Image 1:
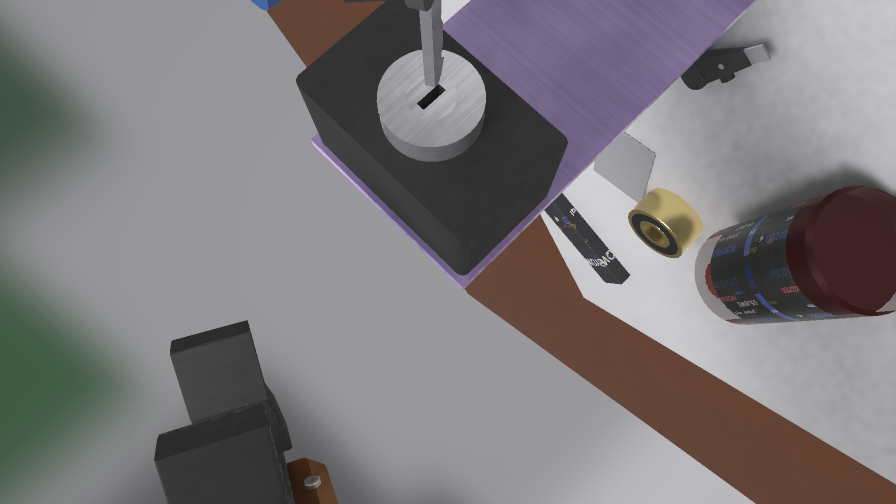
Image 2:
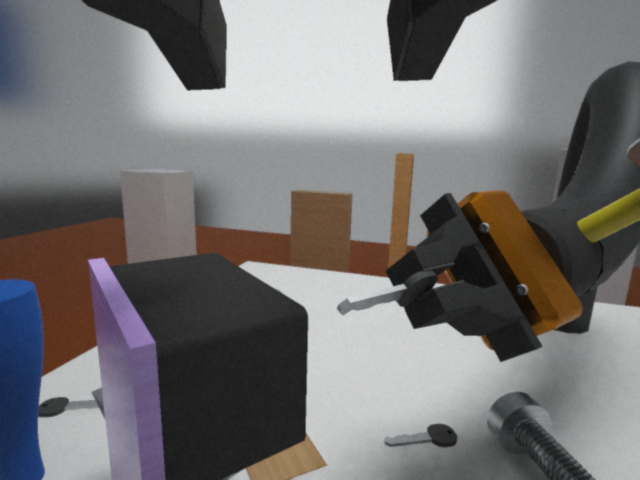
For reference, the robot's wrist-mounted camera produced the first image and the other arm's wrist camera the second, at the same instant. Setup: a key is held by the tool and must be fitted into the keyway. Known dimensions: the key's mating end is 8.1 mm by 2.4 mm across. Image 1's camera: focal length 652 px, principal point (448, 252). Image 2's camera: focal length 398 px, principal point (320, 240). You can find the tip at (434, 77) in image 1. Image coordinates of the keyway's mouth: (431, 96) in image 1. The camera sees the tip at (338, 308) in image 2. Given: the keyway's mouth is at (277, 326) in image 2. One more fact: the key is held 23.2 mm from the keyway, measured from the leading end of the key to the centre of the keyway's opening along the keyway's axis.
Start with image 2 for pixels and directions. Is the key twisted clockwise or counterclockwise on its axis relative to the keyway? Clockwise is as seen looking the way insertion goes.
Counterclockwise
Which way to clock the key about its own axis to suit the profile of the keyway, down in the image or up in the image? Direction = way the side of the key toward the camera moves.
Up
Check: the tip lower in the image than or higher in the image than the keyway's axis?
Higher
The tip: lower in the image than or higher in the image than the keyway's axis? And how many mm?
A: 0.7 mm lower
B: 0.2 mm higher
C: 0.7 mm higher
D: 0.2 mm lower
C
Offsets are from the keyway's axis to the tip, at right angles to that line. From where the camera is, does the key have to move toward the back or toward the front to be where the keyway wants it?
back
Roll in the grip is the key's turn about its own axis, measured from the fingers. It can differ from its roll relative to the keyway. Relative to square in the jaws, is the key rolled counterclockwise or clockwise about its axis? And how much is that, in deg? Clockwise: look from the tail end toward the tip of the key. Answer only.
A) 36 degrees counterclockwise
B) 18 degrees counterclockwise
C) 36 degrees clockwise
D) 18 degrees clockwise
D
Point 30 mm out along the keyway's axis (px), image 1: (427, 31)
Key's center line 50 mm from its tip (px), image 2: (426, 286)
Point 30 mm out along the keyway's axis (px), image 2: (341, 309)
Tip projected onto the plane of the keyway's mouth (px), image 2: (286, 322)
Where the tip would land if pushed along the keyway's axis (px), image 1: (437, 122)
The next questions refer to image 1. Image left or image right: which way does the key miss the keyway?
Image right
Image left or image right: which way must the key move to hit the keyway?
Image left
